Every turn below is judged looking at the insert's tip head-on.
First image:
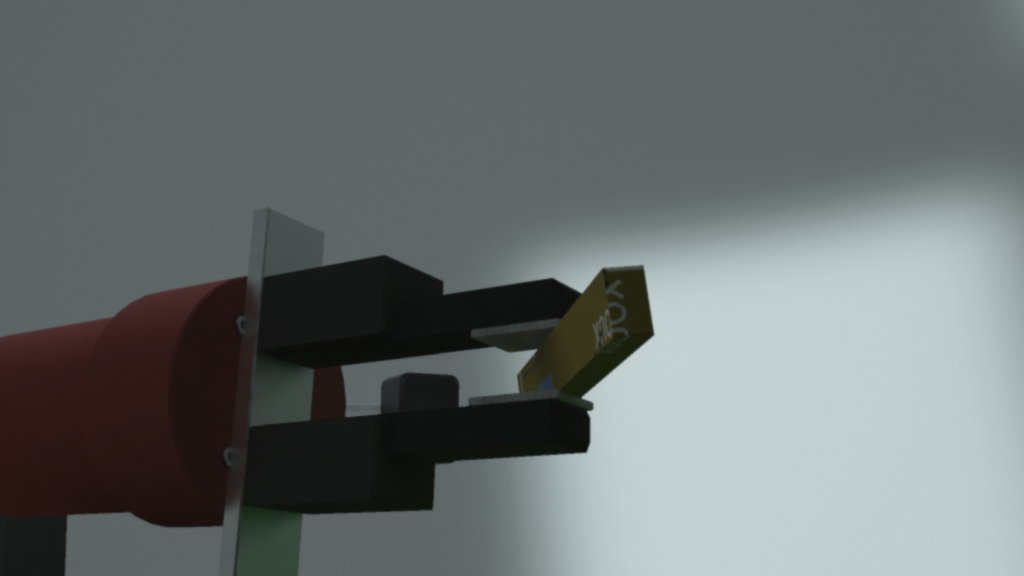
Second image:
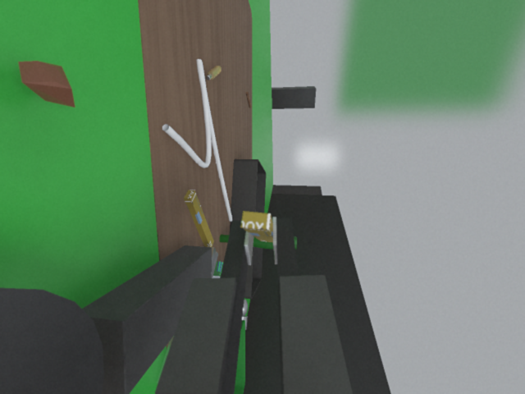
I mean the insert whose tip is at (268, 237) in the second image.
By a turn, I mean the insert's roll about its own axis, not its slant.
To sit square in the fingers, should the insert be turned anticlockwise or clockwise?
Clockwise
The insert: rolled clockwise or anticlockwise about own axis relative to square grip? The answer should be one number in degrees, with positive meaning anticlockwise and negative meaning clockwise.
+8
